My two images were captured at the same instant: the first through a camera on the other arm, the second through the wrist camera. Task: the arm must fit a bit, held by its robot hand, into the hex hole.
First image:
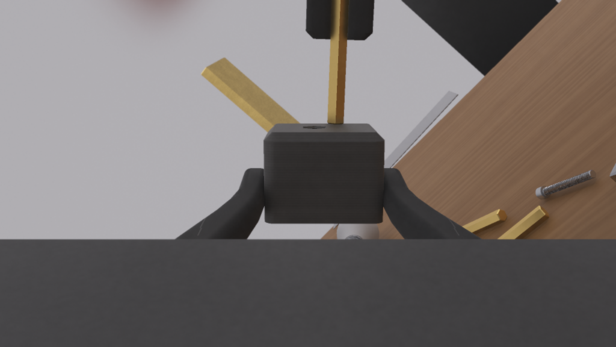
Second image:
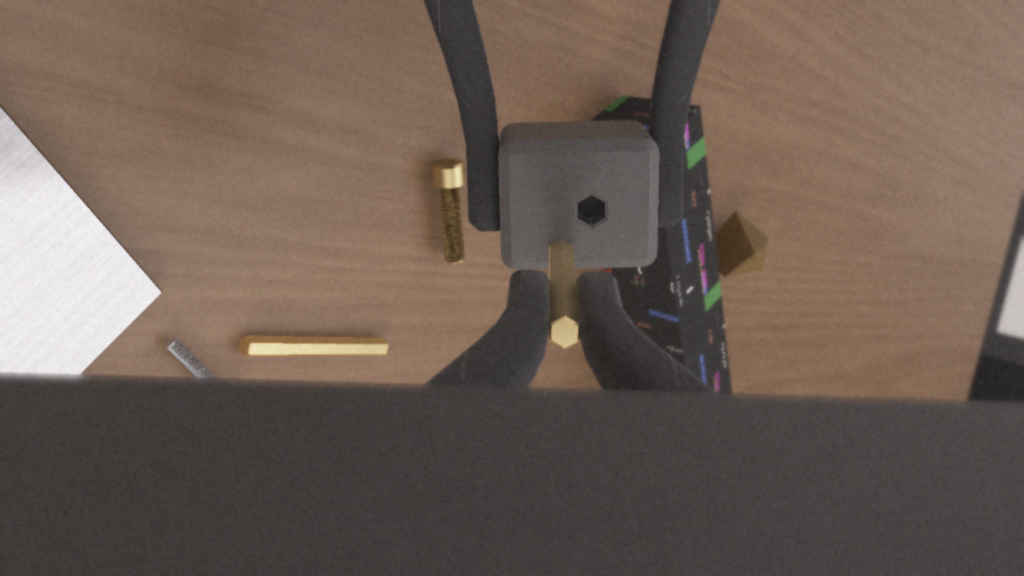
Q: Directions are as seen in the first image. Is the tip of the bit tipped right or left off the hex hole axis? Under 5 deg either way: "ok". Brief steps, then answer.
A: Tip at [335, 123]
30 mm back along its center line: [339, 16]
If it were straight, that would be at [336, 16]
The difference has a component of 3.4 px right
At about 3.59 px/mm, that's 3.4 / 3.59 = 0.9 mm
Its rear end leans asin(0.9 / 30) = 2° that way, so its tip points left
Answer: ok
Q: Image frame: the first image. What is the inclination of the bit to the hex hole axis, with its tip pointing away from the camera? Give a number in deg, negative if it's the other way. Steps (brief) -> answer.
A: If it were straight, the bit would be seen about 84° from end-on
It's seen about 83° from end-on
Its rear end leans 84 - 83 = 1° toward the camera, so its tip points away from the camera
Answer: 1
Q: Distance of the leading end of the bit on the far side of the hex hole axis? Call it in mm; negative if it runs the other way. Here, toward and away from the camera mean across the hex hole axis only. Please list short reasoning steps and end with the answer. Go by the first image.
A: The first image: tip at [335, 123], hex hole at [314, 127]
The second image: tip at [560, 252], hex hole at [591, 211]
Let g be the gap along the axis, d the offset away from the first image's camera, and s the offset to the right in the first image
s ≈ 5.9 mm
In the first image it looks 1.1 mm out along the axis: 0.99 g + 0.11 d = 1.1
In the second image it looks 6.0 mm out along the axis: 0.26 g + 0.92 d - 0.29 s = 6.0
Solving: g = 0.2 mm, d = 8.3 mm
Answer: 8.3
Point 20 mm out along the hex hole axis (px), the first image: [314, 53]
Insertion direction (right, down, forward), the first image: [0.00, 0.98, 0.18]
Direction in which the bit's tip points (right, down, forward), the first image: [-0.03, 0.98, 0.20]
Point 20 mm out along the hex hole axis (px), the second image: [599, 239]
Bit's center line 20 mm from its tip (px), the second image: [562, 282]
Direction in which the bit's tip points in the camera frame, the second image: [0.03, -0.30, 0.95]
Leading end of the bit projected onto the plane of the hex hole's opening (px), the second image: [560, 251]
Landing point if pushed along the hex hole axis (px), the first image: [335, 124]
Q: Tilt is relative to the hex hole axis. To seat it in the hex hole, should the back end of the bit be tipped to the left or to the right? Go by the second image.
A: right
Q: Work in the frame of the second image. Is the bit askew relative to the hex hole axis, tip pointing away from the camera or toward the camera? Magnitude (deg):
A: 1 deg away
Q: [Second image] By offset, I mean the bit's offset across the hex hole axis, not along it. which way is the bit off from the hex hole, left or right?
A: left
